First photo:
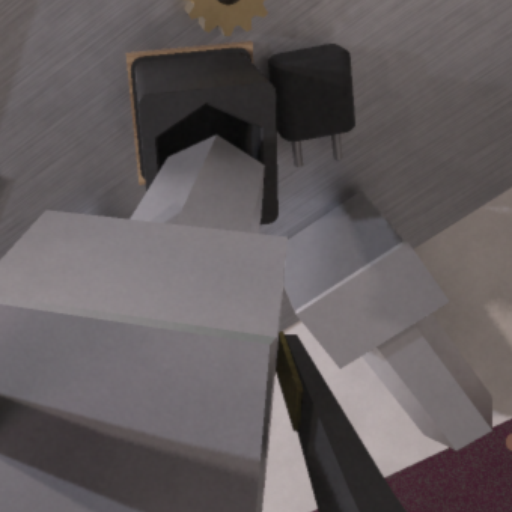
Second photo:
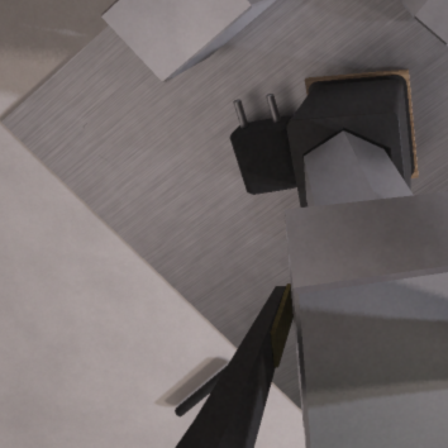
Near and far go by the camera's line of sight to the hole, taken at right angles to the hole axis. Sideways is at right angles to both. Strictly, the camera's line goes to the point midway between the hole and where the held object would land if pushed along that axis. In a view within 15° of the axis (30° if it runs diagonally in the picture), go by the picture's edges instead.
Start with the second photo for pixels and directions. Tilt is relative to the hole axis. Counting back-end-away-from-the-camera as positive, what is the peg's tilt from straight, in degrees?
-6 degrees
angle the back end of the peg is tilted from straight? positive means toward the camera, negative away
+6°
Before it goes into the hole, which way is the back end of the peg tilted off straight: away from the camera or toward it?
The back end is tilted 6° toward the camera.
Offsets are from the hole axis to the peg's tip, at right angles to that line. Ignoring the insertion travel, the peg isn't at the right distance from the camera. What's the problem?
It's too close to the camera.
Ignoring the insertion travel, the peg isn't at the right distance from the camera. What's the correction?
Move it farther from the camera.
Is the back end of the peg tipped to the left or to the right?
right
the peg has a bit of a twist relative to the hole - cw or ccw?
cw
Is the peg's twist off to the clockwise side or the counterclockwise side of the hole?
clockwise
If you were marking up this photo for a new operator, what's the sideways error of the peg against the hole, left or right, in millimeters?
Left, 2.1 mm
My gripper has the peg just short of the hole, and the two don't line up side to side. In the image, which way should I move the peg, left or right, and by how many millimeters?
Right, 2.1 mm
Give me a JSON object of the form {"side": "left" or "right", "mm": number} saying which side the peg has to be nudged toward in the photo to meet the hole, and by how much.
{"side": "right", "mm": 2.1}
